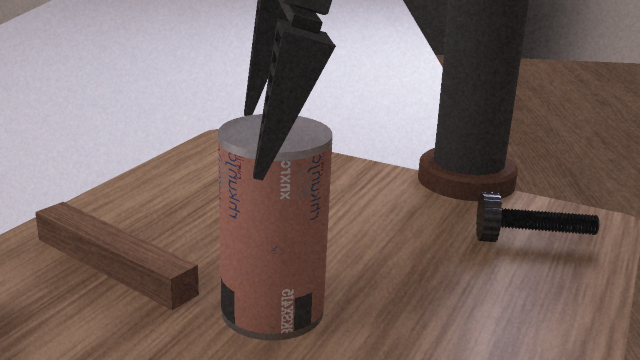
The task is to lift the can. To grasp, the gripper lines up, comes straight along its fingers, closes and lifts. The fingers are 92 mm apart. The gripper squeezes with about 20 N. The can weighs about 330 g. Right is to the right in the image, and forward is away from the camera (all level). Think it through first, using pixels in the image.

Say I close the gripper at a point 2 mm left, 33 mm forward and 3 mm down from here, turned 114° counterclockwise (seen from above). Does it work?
Open fingertips: [182, 139] and [316, 118]
Their height above the table: 115 mm
Way in: clear.
The fingers overlap it by 8 mm from their tips.
They meet a corner or a slope.
That's too steep for friction to hold.
Answer: No.
